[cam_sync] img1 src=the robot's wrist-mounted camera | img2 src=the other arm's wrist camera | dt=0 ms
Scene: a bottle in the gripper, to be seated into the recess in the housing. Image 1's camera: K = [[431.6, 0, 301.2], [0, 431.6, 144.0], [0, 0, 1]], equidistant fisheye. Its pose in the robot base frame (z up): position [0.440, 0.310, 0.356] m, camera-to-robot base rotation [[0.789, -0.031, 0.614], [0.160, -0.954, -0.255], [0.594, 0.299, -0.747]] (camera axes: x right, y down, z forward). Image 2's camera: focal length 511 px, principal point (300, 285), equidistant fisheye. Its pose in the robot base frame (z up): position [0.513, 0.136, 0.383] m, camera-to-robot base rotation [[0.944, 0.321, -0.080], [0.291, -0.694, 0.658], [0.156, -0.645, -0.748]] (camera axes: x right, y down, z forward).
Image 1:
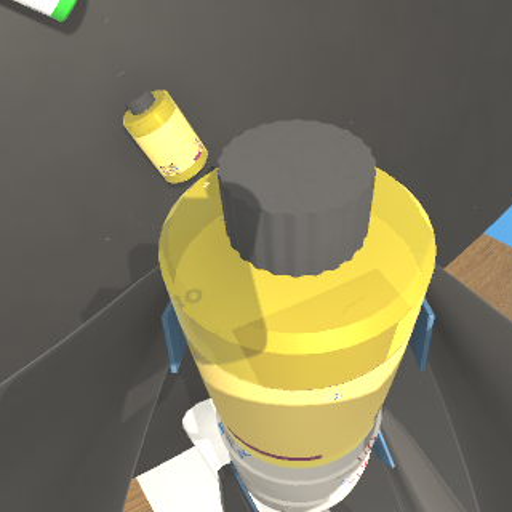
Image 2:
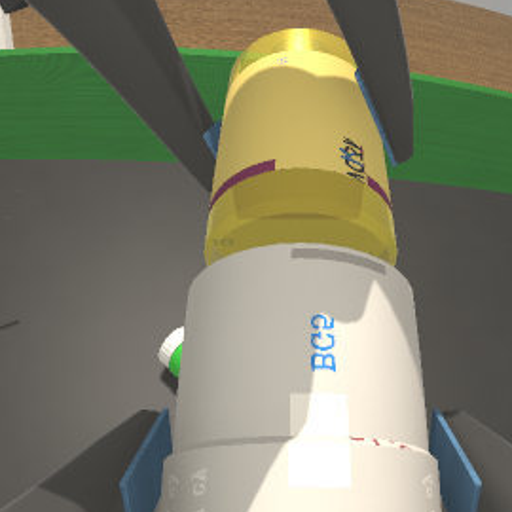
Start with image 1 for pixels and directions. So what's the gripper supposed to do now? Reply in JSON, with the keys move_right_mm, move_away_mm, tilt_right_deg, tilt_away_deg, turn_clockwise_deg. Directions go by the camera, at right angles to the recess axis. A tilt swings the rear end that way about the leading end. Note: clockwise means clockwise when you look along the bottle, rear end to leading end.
{"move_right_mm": 0.0, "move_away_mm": 0.0, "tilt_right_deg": 0, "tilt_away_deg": 0, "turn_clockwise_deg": 0}
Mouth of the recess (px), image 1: (298, 407)
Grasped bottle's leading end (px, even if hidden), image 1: (298, 395)
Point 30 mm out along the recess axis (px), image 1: (298, 365)
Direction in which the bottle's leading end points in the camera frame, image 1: [0.00, 0.83, 0.56]
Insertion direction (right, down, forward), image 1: [0.00, 0.83, 0.56]
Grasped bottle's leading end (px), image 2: (300, 268)
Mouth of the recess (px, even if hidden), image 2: (300, 308)
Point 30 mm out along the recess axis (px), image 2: (300, 203)
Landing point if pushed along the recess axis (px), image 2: (300, 308)
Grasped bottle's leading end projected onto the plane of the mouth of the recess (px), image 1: (298, 407)
